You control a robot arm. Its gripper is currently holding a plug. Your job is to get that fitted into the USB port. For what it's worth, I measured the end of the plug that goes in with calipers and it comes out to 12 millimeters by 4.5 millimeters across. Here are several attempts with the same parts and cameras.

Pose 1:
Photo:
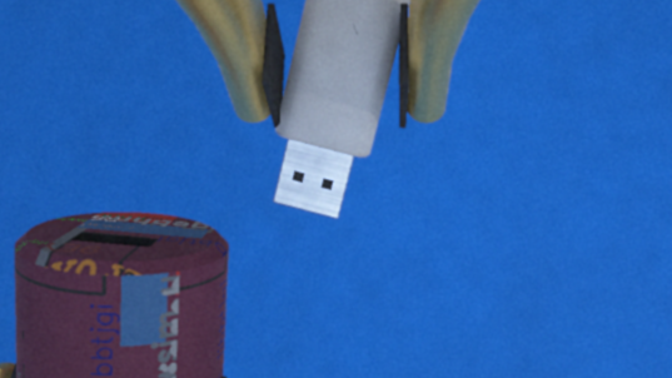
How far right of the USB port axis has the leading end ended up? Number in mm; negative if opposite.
31.6

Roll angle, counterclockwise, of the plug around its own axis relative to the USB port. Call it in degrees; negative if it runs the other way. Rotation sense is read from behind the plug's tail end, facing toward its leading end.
0

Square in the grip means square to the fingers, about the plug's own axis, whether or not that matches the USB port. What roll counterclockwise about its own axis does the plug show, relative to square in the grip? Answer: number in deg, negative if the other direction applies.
0

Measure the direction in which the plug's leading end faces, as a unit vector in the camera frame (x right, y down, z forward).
[-0.25, 0.95, 0.19]

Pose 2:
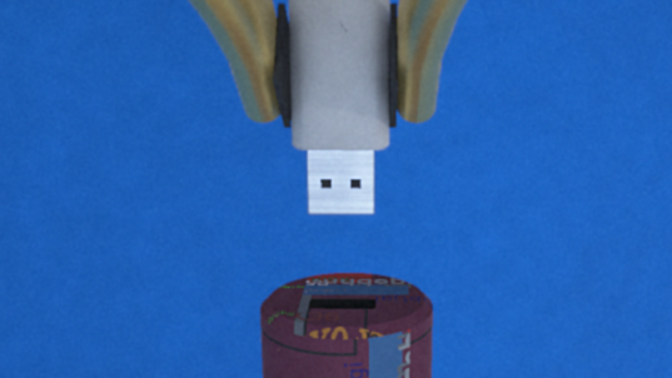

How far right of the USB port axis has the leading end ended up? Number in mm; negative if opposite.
0.0

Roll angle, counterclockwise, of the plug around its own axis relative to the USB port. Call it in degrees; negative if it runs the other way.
0

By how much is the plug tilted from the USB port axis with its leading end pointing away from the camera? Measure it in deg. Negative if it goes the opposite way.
0

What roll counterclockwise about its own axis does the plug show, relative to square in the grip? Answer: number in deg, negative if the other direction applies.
0

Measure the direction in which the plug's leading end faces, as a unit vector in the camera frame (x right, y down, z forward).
[0.00, 0.97, 0.24]

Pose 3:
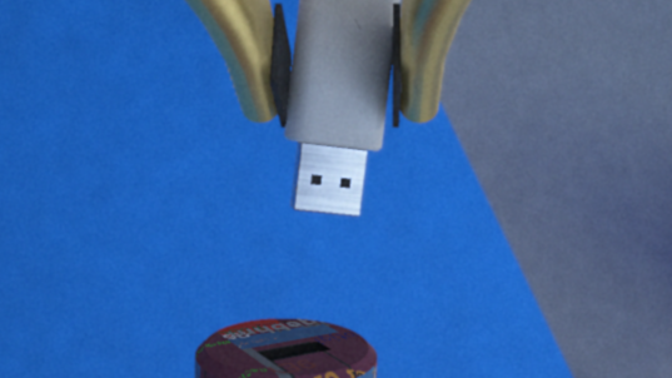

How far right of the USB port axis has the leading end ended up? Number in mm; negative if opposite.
4.2

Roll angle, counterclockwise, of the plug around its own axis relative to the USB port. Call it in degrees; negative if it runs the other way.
-20

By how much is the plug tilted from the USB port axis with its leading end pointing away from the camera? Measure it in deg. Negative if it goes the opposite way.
-4

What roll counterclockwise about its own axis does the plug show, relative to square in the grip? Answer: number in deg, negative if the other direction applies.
16

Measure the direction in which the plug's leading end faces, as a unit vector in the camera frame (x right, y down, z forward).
[-0.13, 0.99, 0.10]

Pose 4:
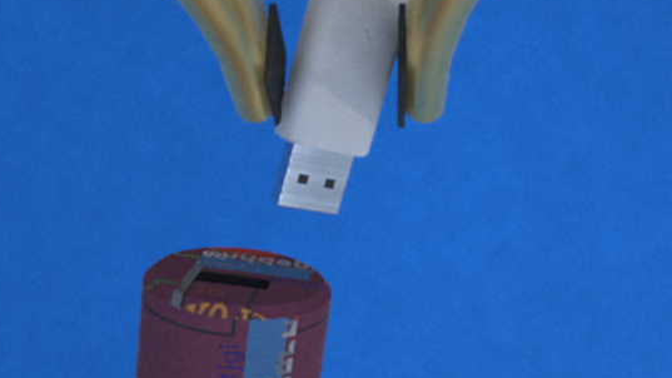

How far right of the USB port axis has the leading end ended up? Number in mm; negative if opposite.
11.0

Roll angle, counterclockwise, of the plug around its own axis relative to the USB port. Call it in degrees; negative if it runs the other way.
27

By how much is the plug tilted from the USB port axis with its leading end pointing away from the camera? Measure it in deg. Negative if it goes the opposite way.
1

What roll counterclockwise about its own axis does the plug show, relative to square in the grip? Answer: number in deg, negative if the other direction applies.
26

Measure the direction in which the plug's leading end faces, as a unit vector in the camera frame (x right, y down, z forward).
[-0.28, 0.93, 0.24]

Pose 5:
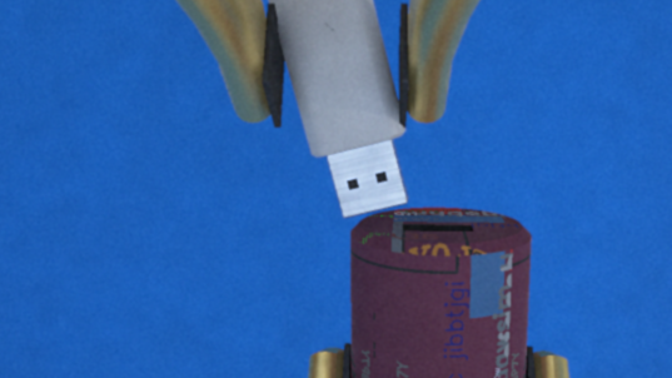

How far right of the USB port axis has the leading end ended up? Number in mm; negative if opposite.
-11.2

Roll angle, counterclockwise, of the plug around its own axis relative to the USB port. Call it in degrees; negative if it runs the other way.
-3

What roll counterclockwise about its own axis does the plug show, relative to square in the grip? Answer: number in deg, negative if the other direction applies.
-5

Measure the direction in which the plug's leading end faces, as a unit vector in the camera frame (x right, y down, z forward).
[0.25, 0.95, 0.19]

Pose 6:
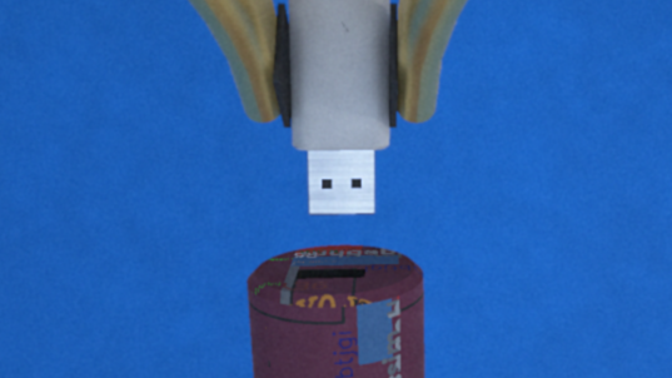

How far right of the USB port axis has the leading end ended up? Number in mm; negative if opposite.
2.4

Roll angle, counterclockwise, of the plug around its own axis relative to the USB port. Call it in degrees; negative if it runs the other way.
4

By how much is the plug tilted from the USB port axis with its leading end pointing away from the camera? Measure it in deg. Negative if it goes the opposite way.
0

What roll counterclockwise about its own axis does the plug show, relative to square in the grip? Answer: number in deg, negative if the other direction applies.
4

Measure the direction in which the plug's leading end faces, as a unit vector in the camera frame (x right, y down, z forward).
[0.00, 0.97, 0.24]

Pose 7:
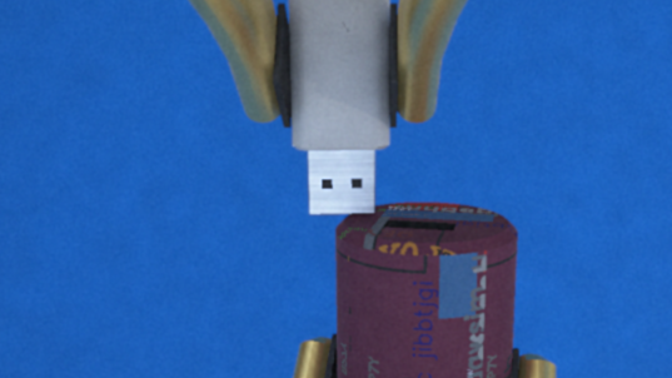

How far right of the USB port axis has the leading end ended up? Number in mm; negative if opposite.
-14.2

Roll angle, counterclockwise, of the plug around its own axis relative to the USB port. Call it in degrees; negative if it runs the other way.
16

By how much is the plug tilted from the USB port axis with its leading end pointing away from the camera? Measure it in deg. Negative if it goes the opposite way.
0

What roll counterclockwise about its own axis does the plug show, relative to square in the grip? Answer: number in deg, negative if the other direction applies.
5

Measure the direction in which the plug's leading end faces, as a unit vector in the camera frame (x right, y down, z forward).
[0.00, 0.97, 0.24]

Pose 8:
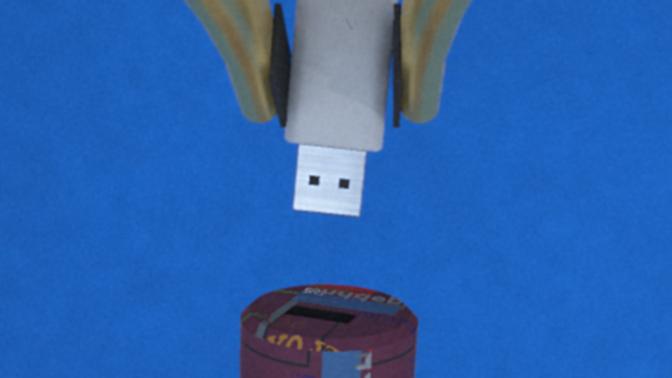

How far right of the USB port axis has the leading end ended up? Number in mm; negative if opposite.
0.5

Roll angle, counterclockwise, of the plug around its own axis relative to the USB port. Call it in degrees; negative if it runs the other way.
16

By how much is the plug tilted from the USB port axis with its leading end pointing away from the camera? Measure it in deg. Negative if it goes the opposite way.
-4

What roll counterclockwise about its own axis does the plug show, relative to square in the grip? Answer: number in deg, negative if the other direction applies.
0

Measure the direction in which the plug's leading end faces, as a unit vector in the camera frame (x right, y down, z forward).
[-0.11, 0.98, 0.14]
